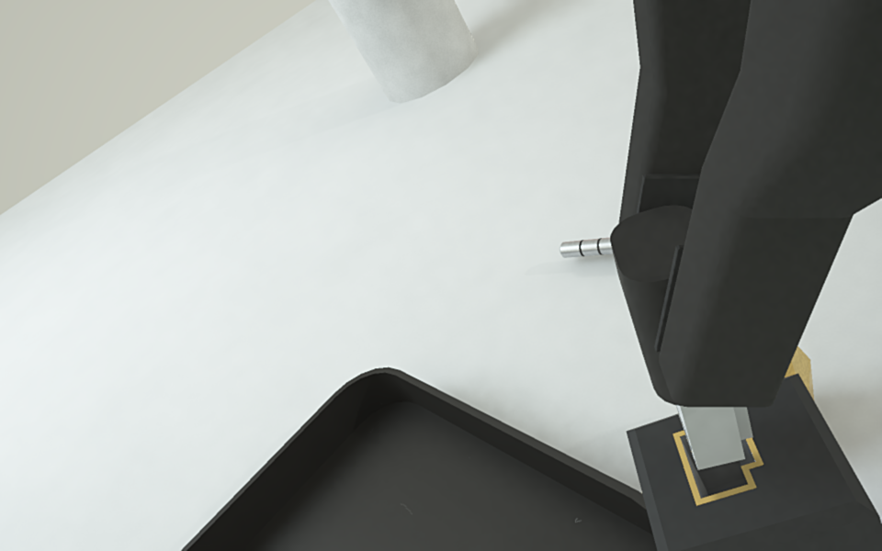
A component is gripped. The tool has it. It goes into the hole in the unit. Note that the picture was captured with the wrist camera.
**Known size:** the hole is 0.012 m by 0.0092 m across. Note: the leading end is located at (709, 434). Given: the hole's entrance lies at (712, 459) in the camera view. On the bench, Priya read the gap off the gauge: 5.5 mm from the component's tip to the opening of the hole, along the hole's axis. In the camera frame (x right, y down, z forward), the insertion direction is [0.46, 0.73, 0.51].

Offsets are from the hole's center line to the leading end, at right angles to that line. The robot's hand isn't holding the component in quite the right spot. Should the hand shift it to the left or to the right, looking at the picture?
It should shift it to the left.
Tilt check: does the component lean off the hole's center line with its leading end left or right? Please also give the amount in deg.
6.6 degrees left
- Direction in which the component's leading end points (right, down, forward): [0.36, 0.77, 0.53]
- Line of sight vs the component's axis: 39.7 degrees
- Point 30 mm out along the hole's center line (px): (648, 325)
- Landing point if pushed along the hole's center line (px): (720, 456)
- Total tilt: 6.6 degrees
